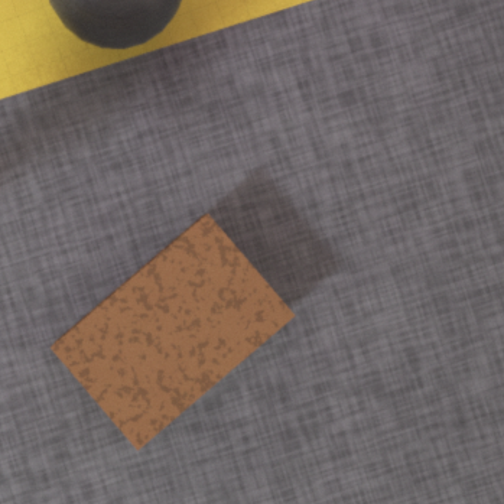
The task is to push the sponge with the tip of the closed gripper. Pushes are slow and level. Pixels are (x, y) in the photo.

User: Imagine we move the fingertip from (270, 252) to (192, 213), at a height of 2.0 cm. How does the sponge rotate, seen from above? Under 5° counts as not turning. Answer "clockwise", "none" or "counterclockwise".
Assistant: counterclockwise
